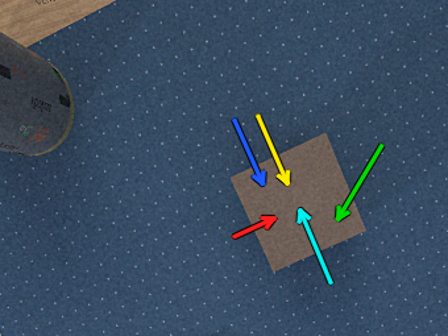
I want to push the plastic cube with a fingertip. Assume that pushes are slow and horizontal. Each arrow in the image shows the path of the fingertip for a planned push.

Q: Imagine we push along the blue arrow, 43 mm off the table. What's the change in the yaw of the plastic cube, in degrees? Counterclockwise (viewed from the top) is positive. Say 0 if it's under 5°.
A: 25
